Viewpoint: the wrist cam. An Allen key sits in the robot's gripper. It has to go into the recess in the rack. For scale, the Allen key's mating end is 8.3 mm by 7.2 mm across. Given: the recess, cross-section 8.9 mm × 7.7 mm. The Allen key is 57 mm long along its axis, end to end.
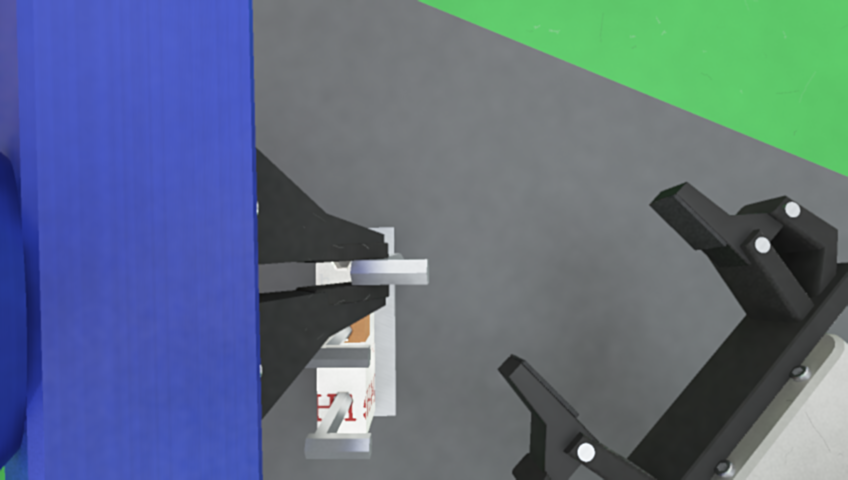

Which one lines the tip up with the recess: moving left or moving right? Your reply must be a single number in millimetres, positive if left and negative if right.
25.9

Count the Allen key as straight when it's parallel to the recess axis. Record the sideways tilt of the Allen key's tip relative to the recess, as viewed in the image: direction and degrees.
Right, 5°

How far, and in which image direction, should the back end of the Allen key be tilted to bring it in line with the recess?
5° to the right

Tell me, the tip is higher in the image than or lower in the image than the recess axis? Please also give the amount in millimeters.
0.1 mm higher
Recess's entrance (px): [341, 260]
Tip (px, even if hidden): [396, 261]
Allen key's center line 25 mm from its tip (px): [384, 265]
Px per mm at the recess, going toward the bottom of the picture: 2.2
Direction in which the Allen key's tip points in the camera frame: [0.10, -0.01, 0.99]

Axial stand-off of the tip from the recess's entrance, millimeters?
Unclear when looking along the axis: roughly 10 to 31 mm. A look from the side would help.
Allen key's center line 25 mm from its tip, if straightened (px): [390, 265]
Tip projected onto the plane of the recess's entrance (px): [398, 260]
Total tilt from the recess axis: 5 degrees
